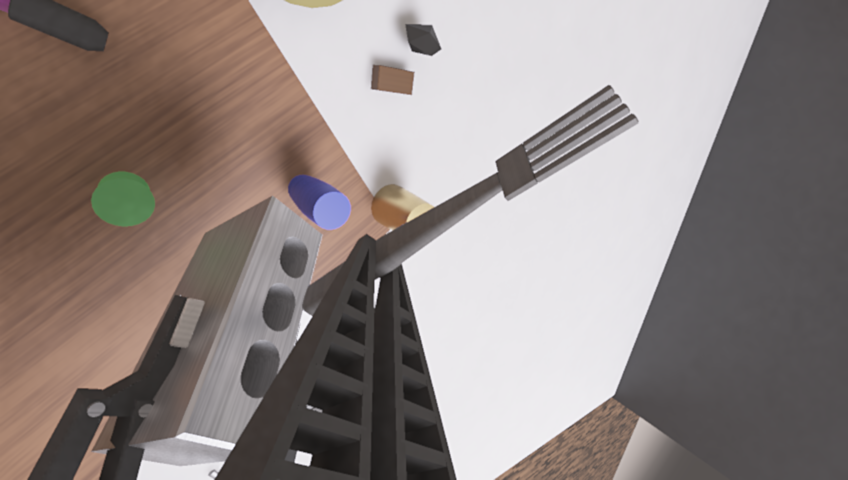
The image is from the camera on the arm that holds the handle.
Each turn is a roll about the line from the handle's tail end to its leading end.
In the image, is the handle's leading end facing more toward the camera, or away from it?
away

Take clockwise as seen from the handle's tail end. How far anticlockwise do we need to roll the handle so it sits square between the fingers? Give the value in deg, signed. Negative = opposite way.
-1
